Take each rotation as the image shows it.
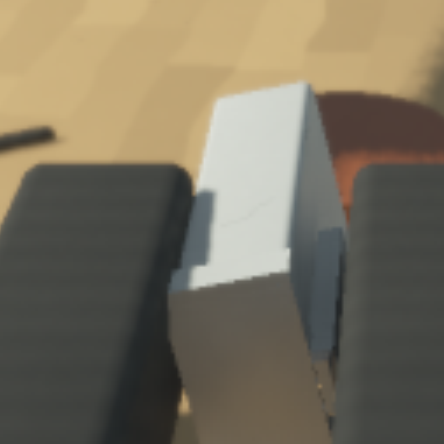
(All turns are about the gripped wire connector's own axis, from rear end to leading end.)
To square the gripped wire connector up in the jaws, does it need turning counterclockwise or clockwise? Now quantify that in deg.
clockwise, 12°
